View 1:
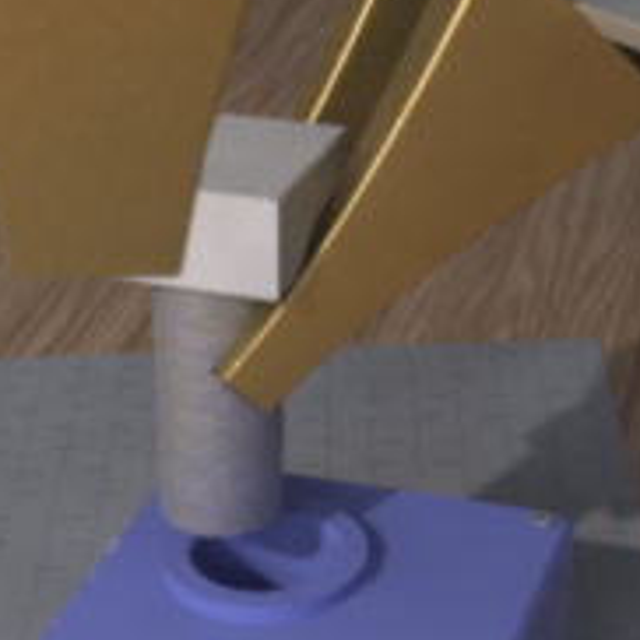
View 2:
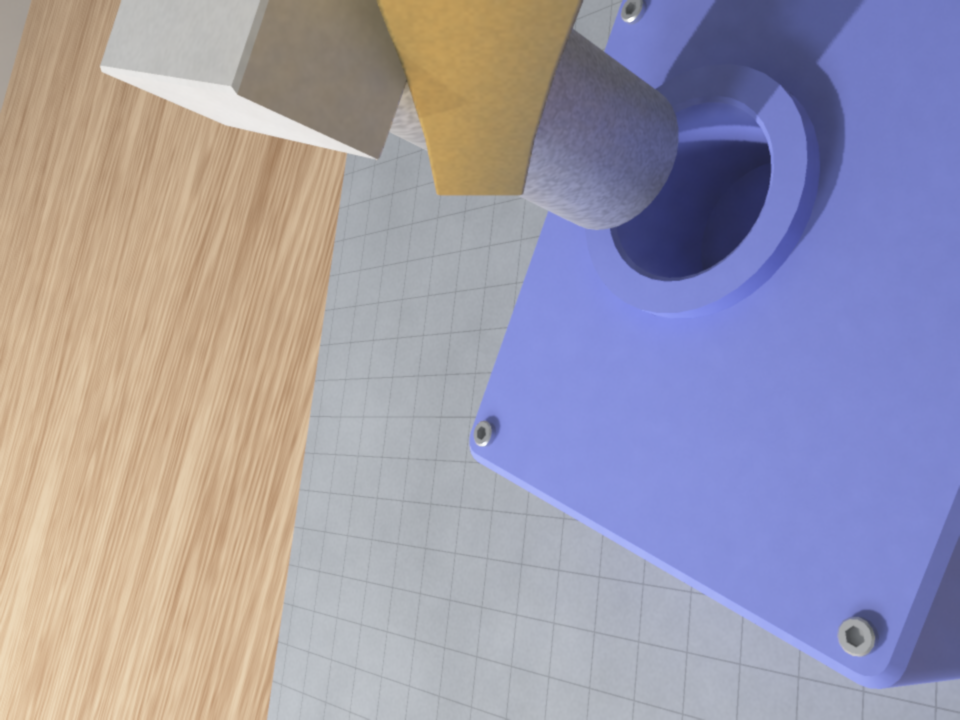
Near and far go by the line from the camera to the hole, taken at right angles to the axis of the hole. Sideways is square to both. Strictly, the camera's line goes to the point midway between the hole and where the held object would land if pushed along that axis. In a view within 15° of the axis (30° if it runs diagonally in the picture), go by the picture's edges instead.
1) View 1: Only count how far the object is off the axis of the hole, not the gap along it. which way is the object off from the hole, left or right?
left
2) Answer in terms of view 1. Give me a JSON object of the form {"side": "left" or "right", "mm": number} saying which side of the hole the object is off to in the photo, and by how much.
{"side": "left", "mm": 8}
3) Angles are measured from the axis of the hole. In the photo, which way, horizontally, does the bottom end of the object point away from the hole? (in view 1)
Left
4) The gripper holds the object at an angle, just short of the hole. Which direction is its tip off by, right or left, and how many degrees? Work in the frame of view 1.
Left, 2 degrees
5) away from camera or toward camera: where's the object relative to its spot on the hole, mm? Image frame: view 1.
away from camera, 4 mm
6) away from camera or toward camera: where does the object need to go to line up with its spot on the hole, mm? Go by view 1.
toward camera, 4 mm
